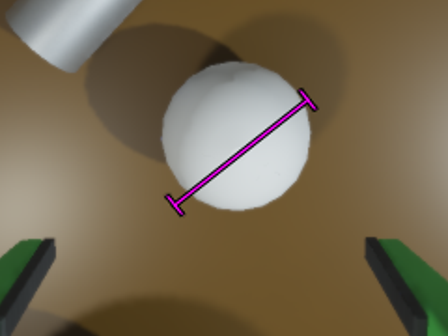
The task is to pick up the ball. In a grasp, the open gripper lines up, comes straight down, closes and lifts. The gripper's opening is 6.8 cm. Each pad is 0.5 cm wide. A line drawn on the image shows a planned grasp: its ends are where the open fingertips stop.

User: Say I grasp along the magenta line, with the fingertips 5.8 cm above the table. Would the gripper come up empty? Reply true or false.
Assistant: true
